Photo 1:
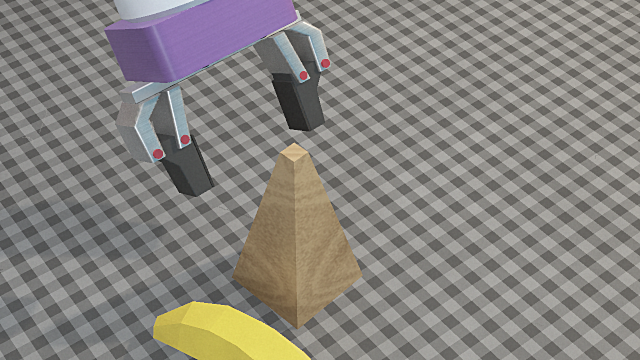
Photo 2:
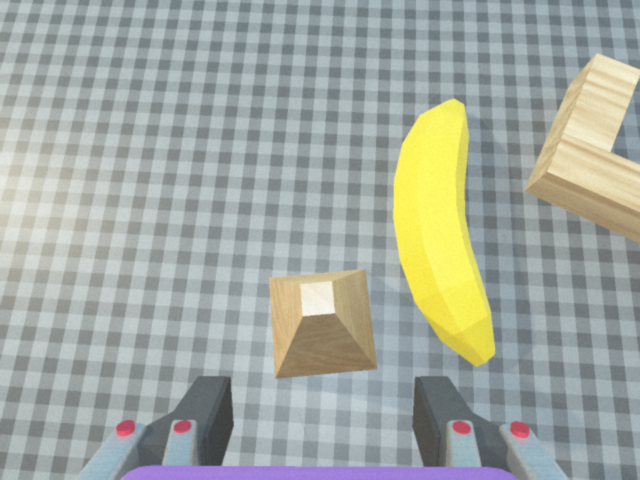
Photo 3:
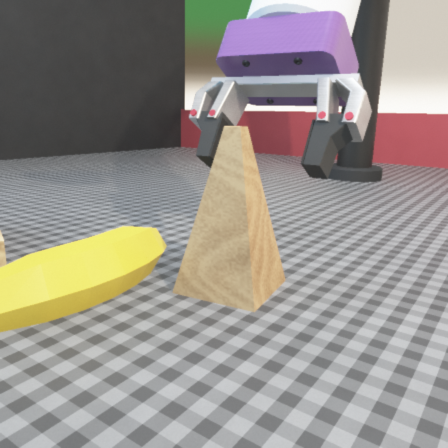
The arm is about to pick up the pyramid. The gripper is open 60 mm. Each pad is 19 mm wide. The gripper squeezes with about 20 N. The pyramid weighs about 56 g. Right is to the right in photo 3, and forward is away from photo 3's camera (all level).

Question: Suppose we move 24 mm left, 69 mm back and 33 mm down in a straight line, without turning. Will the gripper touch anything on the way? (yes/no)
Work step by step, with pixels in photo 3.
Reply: Path of the gripper's tip: (258, 166) to (215, 252)
Height above the table: 67 mm to 35 mm
After 56 mm, the body of the gripper hits the pyramid at (247, 126).
Answer: yes
